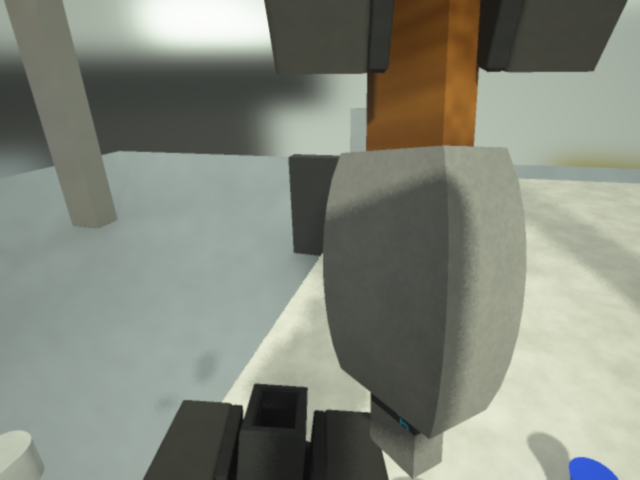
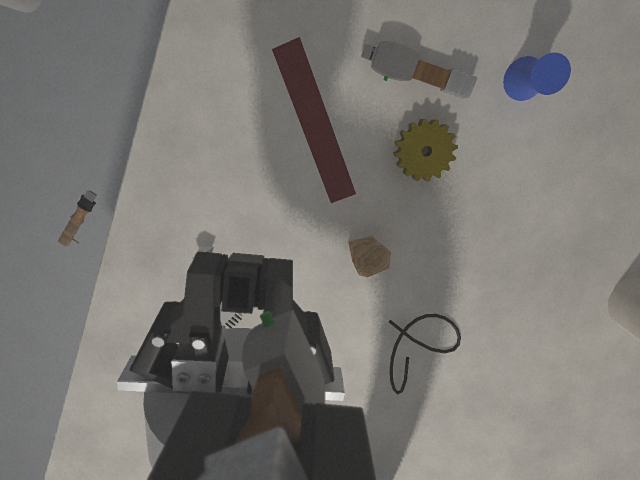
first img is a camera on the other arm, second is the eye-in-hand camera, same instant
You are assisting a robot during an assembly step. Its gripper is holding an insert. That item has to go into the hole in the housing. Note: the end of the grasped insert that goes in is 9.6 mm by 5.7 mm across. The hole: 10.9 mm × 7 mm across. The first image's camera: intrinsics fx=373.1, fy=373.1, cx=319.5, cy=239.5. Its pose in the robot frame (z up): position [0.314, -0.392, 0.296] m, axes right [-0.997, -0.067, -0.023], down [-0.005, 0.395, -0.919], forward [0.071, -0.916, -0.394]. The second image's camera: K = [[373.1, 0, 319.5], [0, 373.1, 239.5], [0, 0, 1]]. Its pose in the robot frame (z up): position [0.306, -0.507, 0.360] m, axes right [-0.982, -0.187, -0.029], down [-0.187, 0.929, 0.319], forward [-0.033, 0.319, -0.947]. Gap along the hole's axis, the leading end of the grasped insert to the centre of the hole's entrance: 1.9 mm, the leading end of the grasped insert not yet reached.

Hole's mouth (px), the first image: (277, 406)
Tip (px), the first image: (404, 451)
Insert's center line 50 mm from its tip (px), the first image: (416, 109)
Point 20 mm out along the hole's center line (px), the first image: (284, 302)
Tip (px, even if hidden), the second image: (292, 330)
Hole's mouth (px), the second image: (238, 292)
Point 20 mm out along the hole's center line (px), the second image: (230, 308)
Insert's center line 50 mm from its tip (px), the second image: (278, 408)
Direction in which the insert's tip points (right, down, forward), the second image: [-0.01, -0.11, 0.99]
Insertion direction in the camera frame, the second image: [-0.11, -0.10, 0.99]
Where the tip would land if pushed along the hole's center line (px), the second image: (292, 328)
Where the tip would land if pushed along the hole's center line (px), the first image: (402, 461)

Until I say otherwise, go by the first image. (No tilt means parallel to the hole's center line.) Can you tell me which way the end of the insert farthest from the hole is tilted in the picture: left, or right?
Left

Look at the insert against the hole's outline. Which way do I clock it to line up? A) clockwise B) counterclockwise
A

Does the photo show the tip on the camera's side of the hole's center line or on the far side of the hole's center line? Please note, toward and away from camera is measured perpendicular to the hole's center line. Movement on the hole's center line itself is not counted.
Camera's side

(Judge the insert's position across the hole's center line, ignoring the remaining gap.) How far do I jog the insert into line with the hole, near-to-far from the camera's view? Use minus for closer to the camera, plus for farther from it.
+9 mm

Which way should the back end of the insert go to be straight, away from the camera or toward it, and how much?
Away from the camera, 2 degrees.

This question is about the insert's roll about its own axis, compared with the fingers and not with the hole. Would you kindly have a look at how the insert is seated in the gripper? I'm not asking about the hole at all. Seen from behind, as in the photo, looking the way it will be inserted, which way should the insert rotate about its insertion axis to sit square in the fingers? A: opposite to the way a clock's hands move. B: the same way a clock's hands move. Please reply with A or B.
B

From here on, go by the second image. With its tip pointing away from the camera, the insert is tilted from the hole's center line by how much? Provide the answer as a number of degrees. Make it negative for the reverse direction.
-1

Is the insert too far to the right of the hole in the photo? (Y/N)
Y
